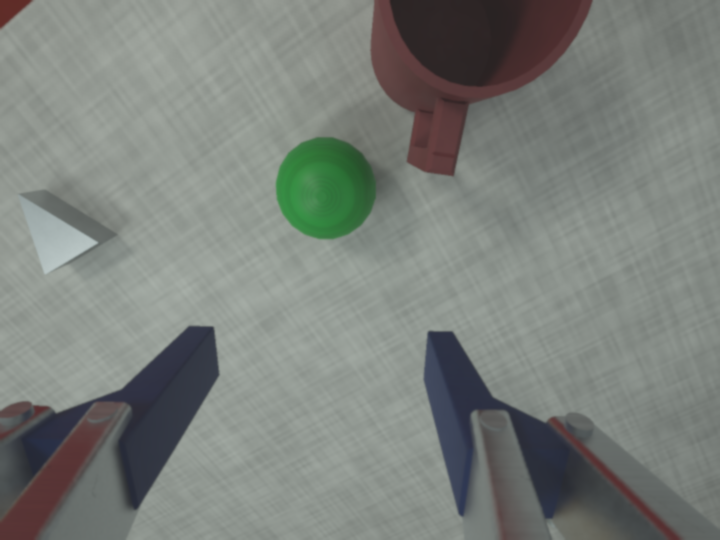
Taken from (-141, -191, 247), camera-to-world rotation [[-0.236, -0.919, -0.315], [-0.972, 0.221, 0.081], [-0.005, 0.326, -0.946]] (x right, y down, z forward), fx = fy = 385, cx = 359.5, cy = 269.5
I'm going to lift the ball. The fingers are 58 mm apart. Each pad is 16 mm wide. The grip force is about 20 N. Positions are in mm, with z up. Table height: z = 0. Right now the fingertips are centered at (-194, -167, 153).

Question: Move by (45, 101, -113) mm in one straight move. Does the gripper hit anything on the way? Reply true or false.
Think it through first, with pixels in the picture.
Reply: Path of the gripper's tip: (321, 353) to (138, 209)
Height above the table: 153 mm to 40 mm
Nothing is in the way.
Answer: false

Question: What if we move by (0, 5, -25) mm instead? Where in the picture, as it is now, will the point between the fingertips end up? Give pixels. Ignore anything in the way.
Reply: (314, 317)

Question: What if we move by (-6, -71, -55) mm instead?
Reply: (506, 258)

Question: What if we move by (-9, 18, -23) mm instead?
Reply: (284, 352)

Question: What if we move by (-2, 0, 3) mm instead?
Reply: (321, 366)
